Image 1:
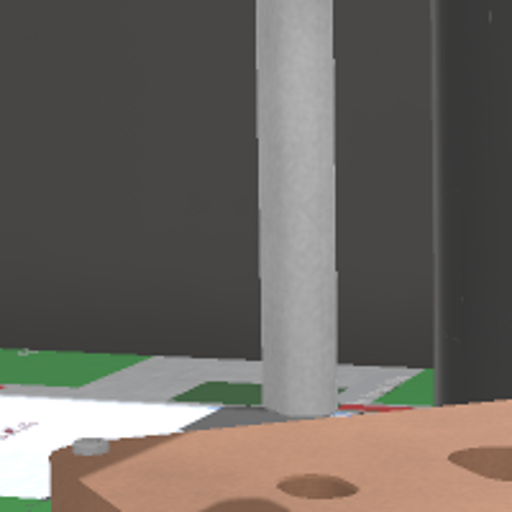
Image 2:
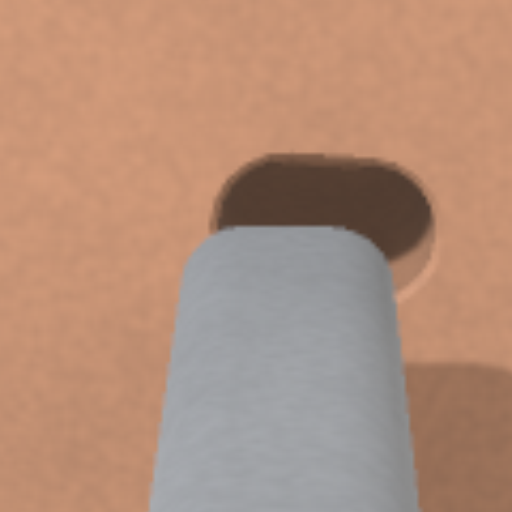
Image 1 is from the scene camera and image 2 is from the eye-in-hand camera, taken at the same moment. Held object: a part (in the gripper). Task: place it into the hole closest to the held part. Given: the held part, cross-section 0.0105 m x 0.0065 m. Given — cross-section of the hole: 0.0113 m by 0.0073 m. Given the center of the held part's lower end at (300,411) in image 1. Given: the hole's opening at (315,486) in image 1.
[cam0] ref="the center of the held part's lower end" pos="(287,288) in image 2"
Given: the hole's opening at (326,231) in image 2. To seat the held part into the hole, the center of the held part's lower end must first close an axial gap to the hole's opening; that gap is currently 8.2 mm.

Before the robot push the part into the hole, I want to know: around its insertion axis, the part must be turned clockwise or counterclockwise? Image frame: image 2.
Clockwise
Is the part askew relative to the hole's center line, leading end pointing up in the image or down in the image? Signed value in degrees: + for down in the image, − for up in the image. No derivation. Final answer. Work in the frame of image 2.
0
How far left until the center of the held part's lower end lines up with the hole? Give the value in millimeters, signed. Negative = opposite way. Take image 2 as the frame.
-2
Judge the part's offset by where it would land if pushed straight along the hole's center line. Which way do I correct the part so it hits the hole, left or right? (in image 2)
right
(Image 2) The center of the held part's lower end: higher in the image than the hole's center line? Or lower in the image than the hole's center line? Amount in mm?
1 mm lower
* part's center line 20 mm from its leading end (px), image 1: (297,230)
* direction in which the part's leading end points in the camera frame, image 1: [0.01, 0.98, 0.17]
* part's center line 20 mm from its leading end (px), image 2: (285,413)
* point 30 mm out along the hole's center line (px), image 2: (332,410)
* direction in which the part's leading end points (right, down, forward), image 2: [0.01, -0.26, 0.96]
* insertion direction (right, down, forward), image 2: [0.01, -0.26, 0.96]
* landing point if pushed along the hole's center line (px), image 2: (288,245)
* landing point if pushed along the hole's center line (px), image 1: (301,483)
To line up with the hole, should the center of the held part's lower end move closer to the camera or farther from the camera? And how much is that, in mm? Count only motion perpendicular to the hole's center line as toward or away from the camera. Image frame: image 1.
1 mm closer
